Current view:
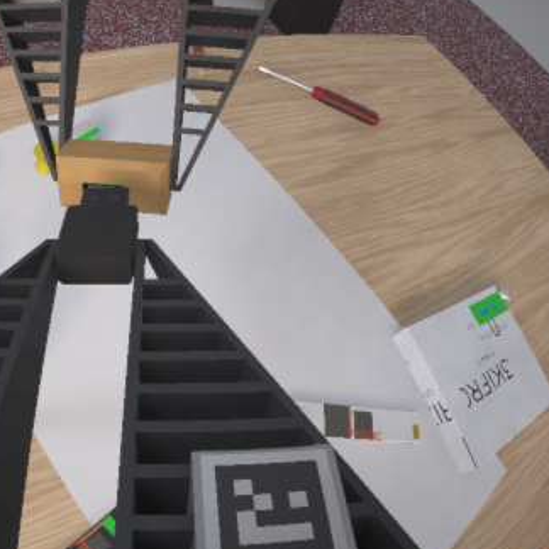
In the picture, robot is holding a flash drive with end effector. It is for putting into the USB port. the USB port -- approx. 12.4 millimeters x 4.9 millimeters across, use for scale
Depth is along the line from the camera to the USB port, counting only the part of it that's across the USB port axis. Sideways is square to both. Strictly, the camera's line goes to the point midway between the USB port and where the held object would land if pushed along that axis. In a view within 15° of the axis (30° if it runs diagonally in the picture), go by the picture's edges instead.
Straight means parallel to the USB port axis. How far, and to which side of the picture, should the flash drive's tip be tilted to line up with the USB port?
7° to the right
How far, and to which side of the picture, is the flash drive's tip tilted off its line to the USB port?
7° to the left
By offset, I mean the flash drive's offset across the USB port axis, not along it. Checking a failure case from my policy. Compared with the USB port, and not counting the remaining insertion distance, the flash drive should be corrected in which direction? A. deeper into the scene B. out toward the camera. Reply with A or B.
A
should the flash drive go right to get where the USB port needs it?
no
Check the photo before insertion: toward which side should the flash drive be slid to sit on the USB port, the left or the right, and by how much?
The left, 1 mm
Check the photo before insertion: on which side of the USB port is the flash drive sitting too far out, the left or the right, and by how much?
The right, 1 mm
